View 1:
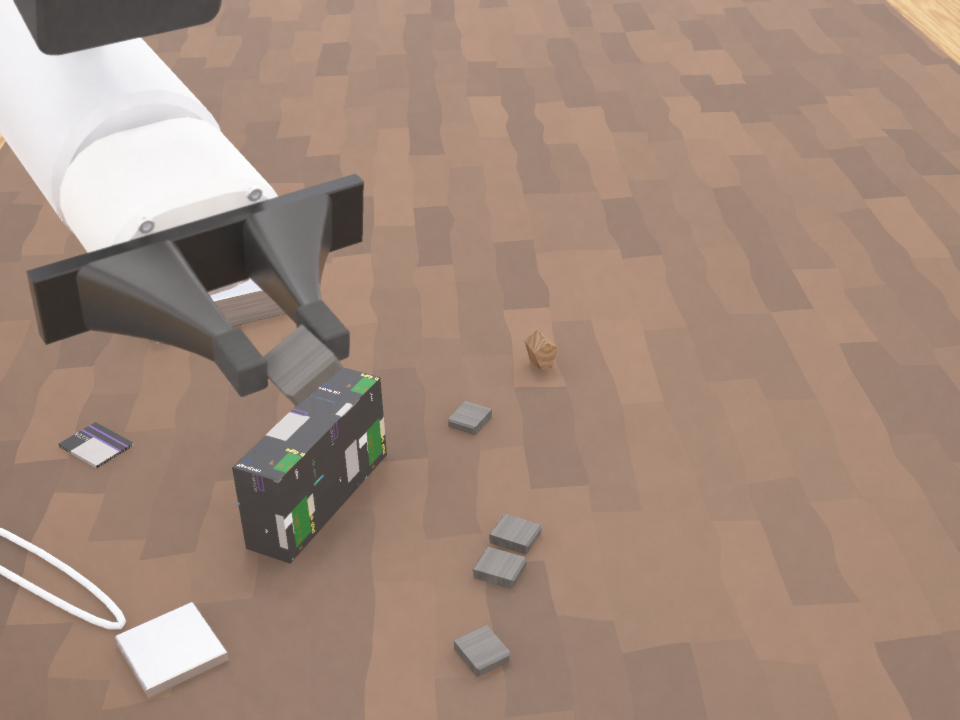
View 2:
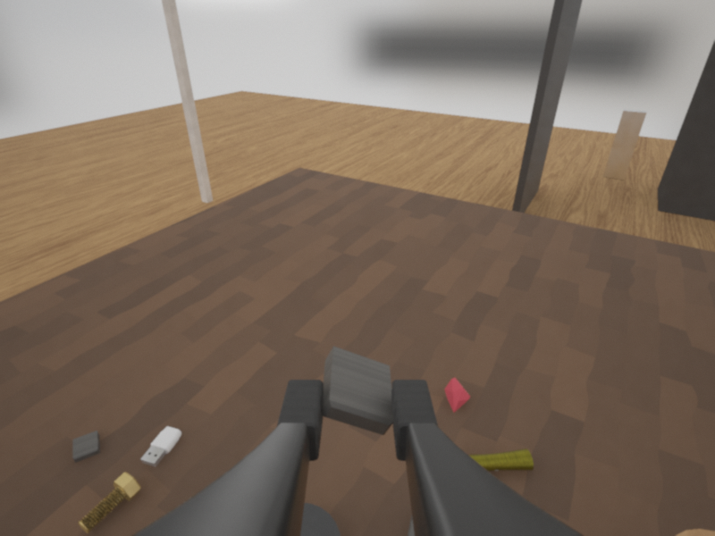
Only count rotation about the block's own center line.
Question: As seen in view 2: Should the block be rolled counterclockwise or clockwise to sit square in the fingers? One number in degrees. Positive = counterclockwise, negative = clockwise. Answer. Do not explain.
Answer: 25
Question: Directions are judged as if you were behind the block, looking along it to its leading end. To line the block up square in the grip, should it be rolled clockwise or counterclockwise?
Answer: Counterclockwise
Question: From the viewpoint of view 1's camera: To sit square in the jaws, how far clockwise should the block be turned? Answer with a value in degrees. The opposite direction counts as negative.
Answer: 25
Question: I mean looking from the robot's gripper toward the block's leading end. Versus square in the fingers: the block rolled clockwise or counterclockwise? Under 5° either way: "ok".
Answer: Clockwise
